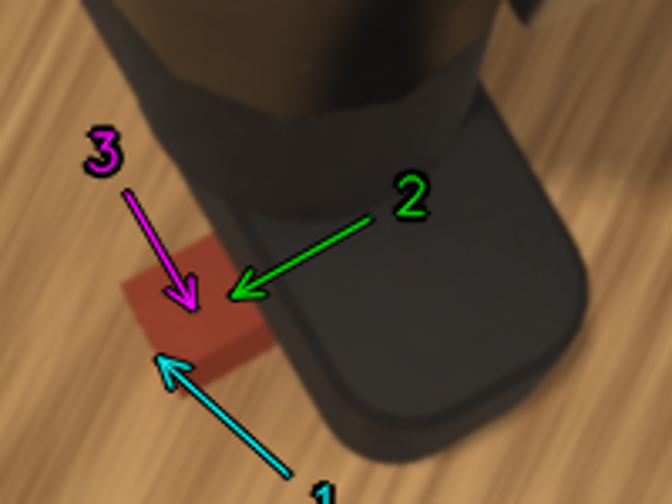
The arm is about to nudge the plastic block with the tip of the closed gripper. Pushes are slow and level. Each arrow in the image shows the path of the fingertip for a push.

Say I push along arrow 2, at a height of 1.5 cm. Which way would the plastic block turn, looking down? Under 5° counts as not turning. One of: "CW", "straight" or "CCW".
straight
